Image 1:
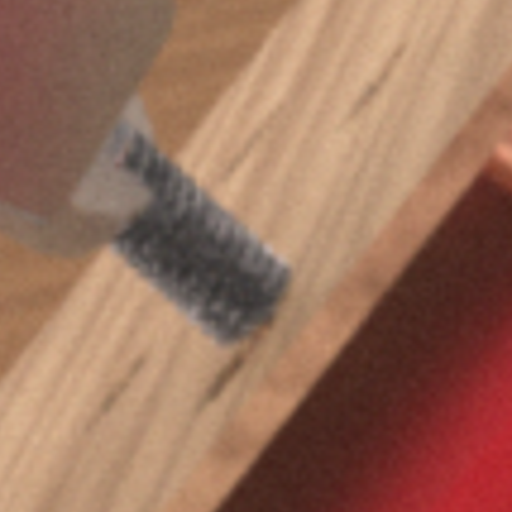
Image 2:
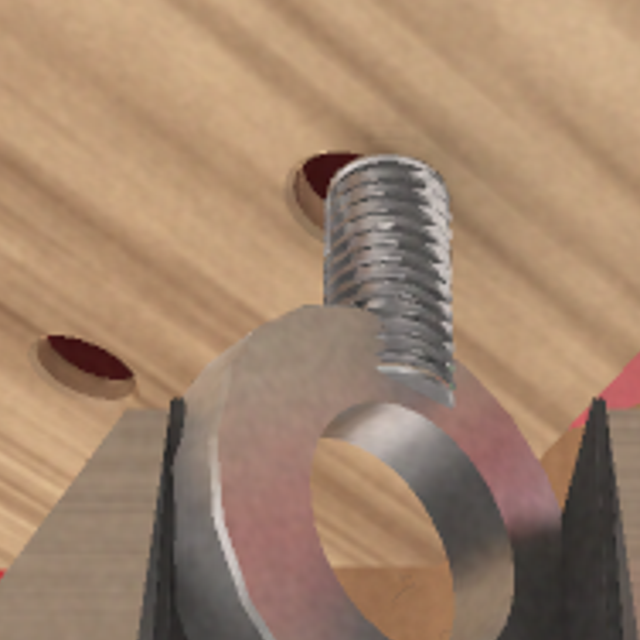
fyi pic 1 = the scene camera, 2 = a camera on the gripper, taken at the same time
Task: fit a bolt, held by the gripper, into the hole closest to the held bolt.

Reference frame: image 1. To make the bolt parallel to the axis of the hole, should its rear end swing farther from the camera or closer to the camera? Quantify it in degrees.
14° farther
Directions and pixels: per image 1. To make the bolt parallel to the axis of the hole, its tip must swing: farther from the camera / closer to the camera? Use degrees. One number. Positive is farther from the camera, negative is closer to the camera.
-14
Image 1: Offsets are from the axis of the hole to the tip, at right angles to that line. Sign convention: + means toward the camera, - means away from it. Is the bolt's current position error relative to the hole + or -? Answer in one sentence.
The error is +.
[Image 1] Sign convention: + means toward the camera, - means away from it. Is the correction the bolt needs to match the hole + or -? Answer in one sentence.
The correction is -.
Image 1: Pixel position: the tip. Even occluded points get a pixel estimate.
(255, 307)
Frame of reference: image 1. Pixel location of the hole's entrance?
(235, 361)
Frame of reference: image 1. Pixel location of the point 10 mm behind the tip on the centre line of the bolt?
(155, 218)
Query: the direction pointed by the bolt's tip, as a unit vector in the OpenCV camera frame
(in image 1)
[0.71, 0.64, 0.30]
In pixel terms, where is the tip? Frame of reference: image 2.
(387, 194)
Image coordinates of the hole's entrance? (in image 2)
(354, 207)
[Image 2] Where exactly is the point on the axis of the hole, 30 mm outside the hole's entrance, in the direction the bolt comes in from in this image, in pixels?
(214, 604)
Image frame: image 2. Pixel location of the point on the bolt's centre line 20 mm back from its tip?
(387, 463)
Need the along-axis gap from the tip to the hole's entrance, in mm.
1.4
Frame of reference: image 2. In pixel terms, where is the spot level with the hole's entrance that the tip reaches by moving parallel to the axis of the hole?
(393, 178)
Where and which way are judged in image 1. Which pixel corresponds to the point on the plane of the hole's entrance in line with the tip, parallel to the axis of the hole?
(271, 319)
